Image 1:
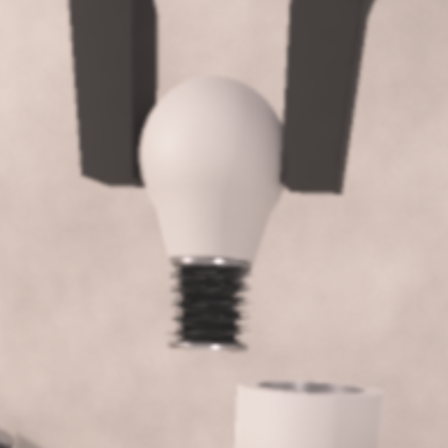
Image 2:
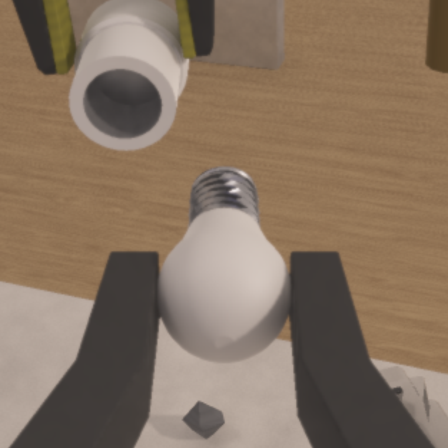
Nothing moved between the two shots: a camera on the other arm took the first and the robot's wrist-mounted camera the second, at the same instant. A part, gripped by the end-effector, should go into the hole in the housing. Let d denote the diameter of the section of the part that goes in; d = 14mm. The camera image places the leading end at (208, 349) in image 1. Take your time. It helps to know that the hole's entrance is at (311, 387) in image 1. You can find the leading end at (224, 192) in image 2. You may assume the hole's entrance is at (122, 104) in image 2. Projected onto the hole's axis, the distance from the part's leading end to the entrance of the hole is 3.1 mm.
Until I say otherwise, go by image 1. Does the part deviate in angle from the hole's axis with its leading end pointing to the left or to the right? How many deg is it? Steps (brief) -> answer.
Leading end at (208, 349)
30 mm back along its center line: (215, 154)
If it were straight, that would be at (215, 152)
The difference has a component of 0.2 px to the left
At about 6.37 px/mm, that's 0.2 / 6.37 = 0.0 mm
Its back end leans asin(0.0 / 30) = 0° that way
So: 0 deg
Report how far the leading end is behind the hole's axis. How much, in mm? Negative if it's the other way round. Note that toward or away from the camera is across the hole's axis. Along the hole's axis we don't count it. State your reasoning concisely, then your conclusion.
Image 1: leading end at (208, 349), hole at (311, 387)
Image 2: leading end at (224, 192), hole at (122, 104)
Let g be the gap along the axis, d the offset away from image 1's camera, and s the offset to the right in image 1
s ≈ -16.1 mm
In image 1 it looks 5.1 mm out along the axis: 1.0 g + 0.1 d + 0.01 s = 5.1
In image 2 it looks 12.6 mm out along the axis: 0.49 g + 0.79 d + 0.38 s = 12.6
Solving: g = 3.1 mm, d = 21.8 mm
So: +21.8
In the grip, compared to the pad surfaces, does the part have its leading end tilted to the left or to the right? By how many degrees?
right, 1 deg
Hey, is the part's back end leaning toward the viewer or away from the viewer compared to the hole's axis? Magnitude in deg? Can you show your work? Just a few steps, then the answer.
Leading end at (208, 349)
30 mm back along its center line: (215, 154)
If it were straight, that would be at (215, 152)
The difference has a component of 1.6 px away from the viewer
At about 1.1 px/mm, that's 1.6 / 1.1 = 1.5 mm
Its back end leans asin(1.5 / 30) = 3° that way, so its leading end points toward the viewer
So: away, 3 deg
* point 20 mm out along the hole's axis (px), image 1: (321, 238)
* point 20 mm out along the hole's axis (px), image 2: (109, 159)
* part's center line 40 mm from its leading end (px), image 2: (224, 340)
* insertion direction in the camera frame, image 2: [0.00, -0.50, 0.87]
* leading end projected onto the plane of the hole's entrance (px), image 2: (224, 183)
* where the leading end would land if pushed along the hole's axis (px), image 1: (207, 368)
